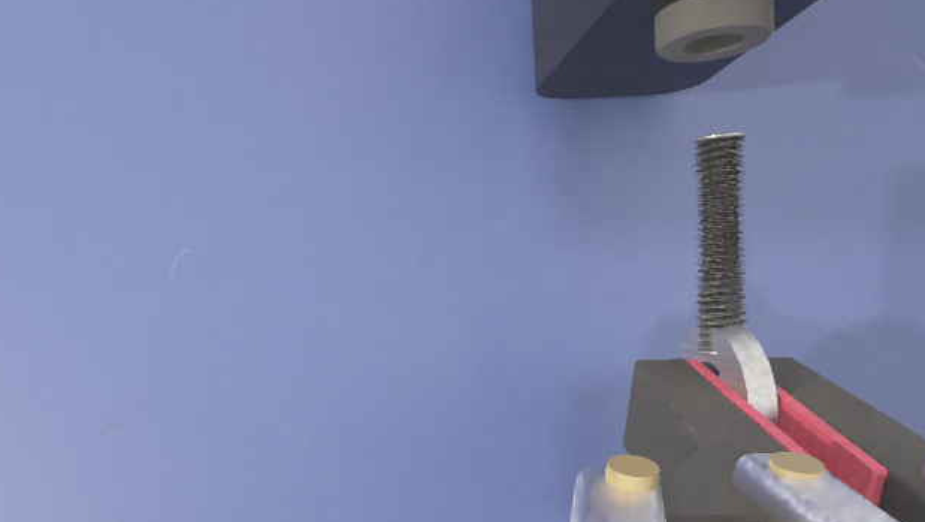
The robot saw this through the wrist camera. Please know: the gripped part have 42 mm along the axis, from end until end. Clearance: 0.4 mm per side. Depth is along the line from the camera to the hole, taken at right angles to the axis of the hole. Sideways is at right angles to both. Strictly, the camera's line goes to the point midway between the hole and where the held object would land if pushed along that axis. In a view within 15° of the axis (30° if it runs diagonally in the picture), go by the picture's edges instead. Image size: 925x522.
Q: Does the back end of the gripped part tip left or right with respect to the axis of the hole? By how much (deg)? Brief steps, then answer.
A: Tip at (718, 135)
20 mm back along its center line: (721, 304)
If it were straight, that would be at (727, 304)
The difference has a component of 6.2 px left
At about 9.17 px/mm, that's 6.2 / 9.17 = 0.7 mm
Its back end leans asin(0.7 / 20) = 2° that way, so its tip points right
Answer: left, 2°
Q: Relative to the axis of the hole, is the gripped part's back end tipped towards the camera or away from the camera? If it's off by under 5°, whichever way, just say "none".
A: away
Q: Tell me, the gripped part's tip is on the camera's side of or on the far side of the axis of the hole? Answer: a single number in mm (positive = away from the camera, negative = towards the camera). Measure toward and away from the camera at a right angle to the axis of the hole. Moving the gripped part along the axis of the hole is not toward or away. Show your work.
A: Tip at (718, 135), hole at (714, 44)
Gap along the axis ≈ 10.7 mm
Pushed straight in, it lands at (714, 44)
Its miss has a component of 0.2 px towards the camera
Scale that way ≈ 2.63 px/mm
Offset = 0.2 / 2.63 = 0.1 mm
Answer: -0.1
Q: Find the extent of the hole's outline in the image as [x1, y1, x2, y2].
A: [682, 33, 745, 54]
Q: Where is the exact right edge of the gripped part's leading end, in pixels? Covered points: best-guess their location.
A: (746, 132)
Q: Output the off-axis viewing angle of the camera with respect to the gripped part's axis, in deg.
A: 86°
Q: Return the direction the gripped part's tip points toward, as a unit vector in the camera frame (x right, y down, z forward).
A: [-0.08, -0.99, -0.15]
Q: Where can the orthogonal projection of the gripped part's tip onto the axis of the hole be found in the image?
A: (718, 135)
